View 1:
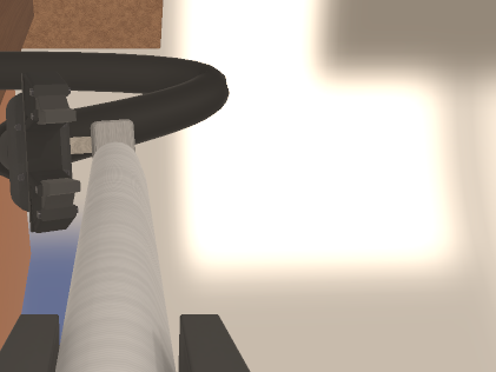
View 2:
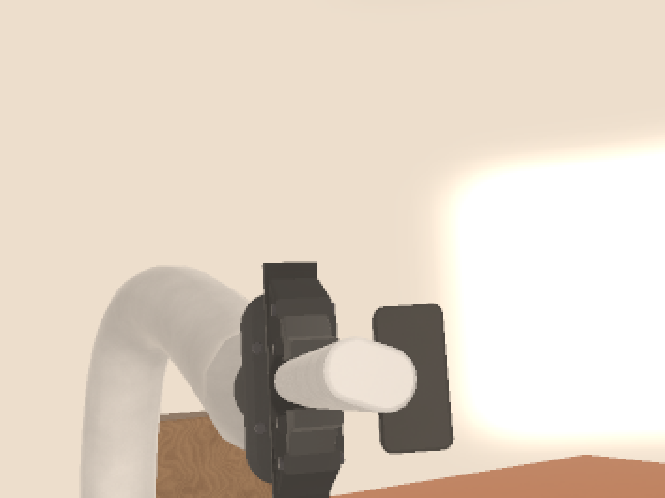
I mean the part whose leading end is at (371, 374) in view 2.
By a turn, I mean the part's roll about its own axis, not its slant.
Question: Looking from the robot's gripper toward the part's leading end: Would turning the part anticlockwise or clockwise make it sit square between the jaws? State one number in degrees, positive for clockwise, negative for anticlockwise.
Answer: 21
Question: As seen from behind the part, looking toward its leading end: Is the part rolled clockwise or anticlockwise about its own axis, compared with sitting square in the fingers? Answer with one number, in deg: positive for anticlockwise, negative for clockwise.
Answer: 21
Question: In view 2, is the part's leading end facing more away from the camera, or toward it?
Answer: Toward
